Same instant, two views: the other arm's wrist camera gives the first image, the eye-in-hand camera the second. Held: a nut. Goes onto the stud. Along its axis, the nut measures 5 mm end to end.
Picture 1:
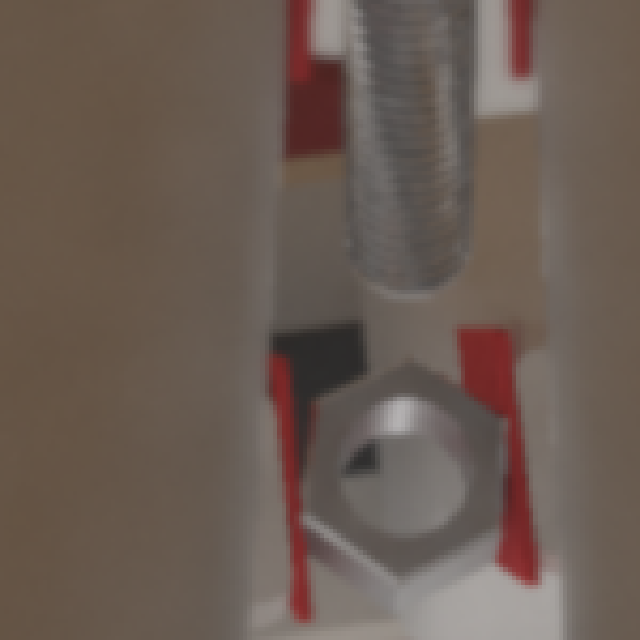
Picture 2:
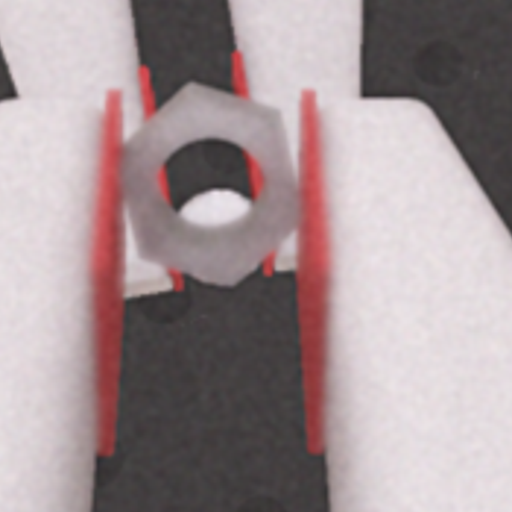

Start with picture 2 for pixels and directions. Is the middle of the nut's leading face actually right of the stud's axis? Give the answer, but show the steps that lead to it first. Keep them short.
Leading end at (210, 171), stud at (221, 237)
Gap along the axis ≈ 11.7 mm
Pushed straight on, it lands at (210, 178)
Its miss has a component of 11.1 px left
Scale that way ≈ 15.24 px/mm
Offset = 11.1 / 15.24 = 0.7 mm
Answer: No

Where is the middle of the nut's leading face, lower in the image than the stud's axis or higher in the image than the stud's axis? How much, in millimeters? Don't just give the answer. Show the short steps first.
Leading end at (210, 171), stud at (221, 237)
Gap along the axis ≈ 11.7 mm
Pushed straight on, it lands at (210, 178)
Its miss has a component of 59.5 px up in the image
Scale that way ≈ 15.41 px/mm
Offset = 59.5 / 15.41 = 3.9 mm
Answer: 3.9 mm higher

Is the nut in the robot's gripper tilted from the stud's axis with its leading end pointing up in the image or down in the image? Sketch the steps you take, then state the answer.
Leading end at (210, 171)
10 mm back along its center line: (211, 215)
If it were straight, that would be at (211, 165)
The difference has a component of 49.5 px down in the image
At about 18.73 px/mm, that's 49.5 / 18.73 = 2.6 mm
Its tail end leans asin(2.6 / 10) = 15° that way, so its leading end points up in the image
Answer: Up
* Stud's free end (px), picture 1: (409, 248)
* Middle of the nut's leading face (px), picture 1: (406, 466)
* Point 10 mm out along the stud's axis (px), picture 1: (408, 374)
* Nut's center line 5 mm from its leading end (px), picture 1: (401, 497)
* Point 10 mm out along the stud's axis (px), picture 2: (222, 237)
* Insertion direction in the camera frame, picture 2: [-0.04, 0.12, 0.99]
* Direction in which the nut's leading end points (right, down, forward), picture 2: [-0.04, -0.14, 0.99]
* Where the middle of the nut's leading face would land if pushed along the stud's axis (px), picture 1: (406, 321)
